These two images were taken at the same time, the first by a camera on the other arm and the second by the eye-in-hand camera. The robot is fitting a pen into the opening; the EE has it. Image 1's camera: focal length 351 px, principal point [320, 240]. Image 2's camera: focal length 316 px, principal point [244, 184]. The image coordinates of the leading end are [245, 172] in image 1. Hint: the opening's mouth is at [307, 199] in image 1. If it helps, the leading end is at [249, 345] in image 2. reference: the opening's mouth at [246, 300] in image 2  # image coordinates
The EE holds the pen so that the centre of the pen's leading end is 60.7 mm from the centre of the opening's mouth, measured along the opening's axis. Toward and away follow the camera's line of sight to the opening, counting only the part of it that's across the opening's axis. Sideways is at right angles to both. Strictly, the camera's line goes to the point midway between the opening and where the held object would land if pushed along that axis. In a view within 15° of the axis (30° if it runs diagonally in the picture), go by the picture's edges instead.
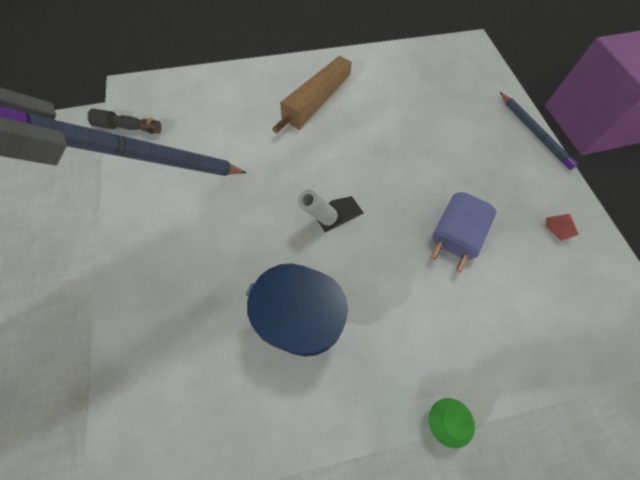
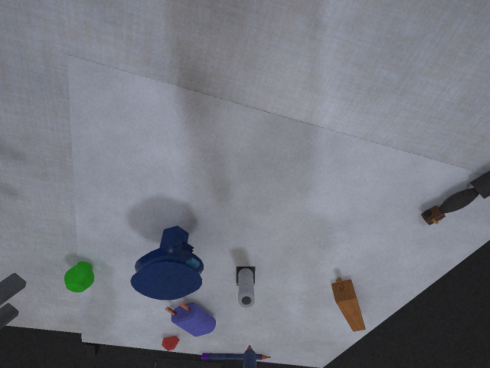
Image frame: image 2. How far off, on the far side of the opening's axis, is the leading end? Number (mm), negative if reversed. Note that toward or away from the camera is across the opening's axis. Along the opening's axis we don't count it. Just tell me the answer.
-9.0
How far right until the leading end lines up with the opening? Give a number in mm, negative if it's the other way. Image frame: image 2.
-1.1
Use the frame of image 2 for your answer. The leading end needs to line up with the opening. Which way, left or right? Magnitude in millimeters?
Left, 1.1 mm
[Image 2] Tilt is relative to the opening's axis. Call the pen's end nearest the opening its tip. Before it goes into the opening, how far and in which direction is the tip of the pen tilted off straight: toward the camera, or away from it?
18° away from the camera
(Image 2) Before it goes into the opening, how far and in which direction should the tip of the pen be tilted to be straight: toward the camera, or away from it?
18° toward the camera
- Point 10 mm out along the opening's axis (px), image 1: [301, 195]
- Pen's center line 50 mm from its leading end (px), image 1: [150, 152]
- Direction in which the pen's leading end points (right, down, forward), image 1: [0.57, 0.00, 0.82]
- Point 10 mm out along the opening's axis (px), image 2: [246, 308]
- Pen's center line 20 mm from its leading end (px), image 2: [249, 360]
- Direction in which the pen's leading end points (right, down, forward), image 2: [0.00, 0.04, 1.00]
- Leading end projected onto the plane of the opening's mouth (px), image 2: [247, 291]
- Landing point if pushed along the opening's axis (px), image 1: [296, 207]
